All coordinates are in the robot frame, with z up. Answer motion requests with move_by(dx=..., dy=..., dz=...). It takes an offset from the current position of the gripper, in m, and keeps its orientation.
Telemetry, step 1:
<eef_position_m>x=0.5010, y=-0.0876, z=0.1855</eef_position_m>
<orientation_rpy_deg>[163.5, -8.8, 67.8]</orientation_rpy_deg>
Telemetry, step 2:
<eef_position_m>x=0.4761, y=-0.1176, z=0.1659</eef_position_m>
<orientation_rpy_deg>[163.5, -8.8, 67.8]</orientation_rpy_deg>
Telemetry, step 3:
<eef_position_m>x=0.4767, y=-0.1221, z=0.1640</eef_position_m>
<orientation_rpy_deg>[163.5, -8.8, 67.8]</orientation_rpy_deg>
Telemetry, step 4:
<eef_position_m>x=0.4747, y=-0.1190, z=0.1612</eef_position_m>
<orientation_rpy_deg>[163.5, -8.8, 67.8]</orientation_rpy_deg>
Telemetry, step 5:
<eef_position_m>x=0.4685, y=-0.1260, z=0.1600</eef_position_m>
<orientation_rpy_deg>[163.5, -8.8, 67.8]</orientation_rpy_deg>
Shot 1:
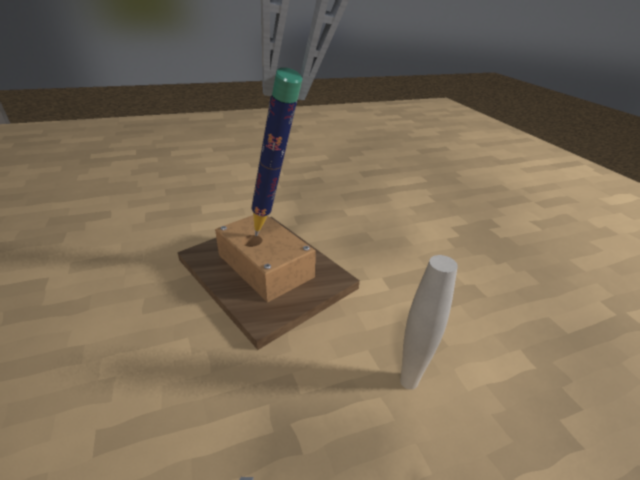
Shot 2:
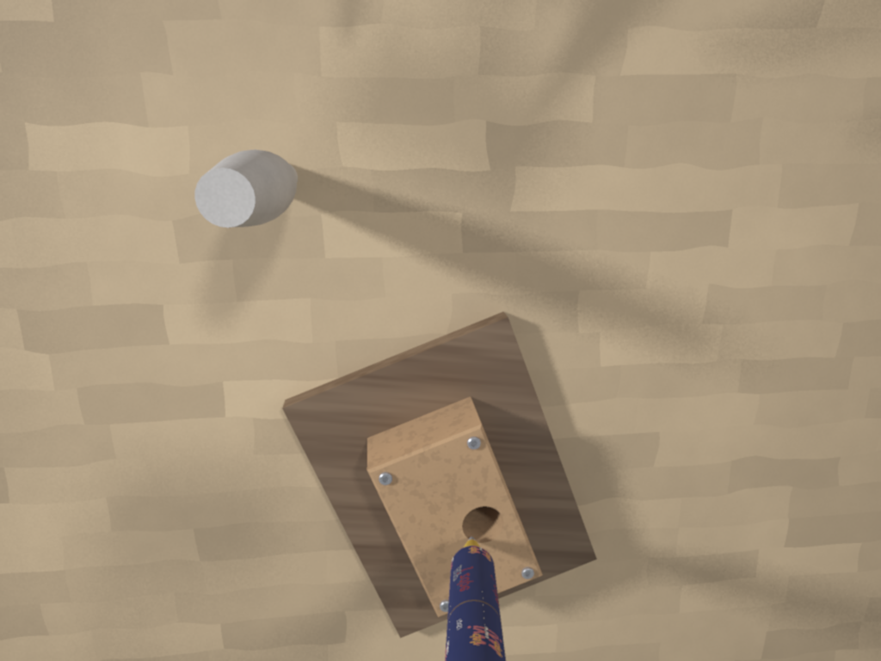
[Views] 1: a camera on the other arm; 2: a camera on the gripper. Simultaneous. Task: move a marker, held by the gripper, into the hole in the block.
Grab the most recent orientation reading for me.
[163.5, -8.8, 67.8]
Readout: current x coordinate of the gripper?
0.4685 m
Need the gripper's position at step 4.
x=0.4747, y=-0.1190, z=0.1612
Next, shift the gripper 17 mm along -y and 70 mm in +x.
move_by(dx=0.0700, dy=-0.0170, dz=0.0000)
